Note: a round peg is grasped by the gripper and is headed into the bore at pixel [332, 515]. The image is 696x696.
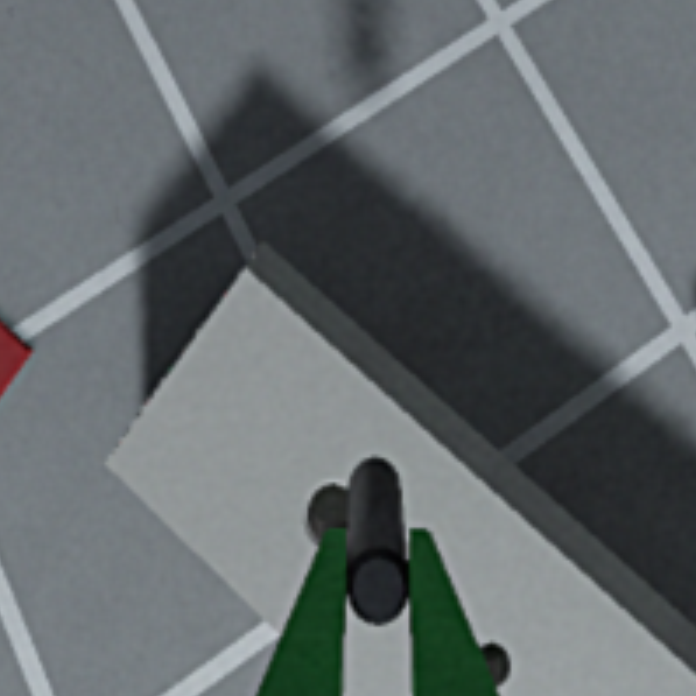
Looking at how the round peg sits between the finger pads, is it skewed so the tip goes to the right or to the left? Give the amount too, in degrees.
1° left
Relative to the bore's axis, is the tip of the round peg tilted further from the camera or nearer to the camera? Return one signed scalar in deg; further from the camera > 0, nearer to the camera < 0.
0
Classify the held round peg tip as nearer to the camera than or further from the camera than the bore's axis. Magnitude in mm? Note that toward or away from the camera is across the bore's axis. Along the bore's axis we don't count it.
9 mm nearer
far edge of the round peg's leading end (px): (373, 510)
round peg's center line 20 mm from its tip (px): (376, 548)
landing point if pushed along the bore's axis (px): (374, 440)
